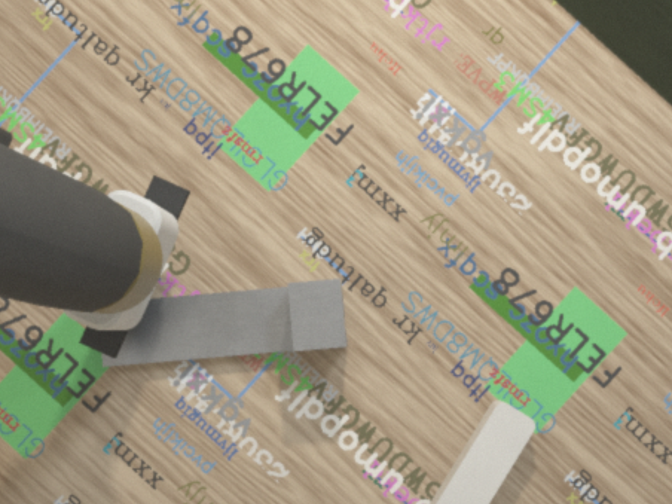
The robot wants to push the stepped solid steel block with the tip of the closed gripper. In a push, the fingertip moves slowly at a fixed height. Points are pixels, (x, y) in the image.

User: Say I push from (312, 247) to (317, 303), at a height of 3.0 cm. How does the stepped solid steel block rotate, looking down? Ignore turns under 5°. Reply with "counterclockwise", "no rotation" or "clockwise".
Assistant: clockwise

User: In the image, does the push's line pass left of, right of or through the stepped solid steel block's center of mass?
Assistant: Right of it
